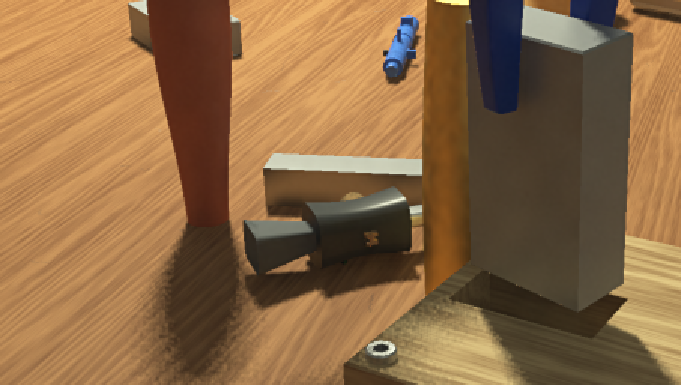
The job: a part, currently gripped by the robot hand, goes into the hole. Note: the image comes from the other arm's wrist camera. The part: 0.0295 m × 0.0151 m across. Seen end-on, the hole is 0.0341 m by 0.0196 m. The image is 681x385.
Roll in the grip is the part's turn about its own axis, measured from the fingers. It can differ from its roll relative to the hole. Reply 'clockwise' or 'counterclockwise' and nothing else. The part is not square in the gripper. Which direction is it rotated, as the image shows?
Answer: counterclockwise
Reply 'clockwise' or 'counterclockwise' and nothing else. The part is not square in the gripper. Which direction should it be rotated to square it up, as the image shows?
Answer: clockwise
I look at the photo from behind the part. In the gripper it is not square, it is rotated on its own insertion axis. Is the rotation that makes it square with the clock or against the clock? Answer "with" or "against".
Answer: with
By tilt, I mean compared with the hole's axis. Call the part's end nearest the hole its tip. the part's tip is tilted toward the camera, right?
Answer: no
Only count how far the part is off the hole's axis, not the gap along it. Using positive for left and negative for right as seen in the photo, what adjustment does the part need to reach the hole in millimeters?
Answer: +1.5 mm
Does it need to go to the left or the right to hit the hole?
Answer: left
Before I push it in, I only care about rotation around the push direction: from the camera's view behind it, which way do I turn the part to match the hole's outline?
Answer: Counterclockwise
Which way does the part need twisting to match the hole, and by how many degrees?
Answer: Counterclockwise, 14°
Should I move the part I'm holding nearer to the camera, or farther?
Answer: I should move it farther.
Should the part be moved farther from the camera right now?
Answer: Yes
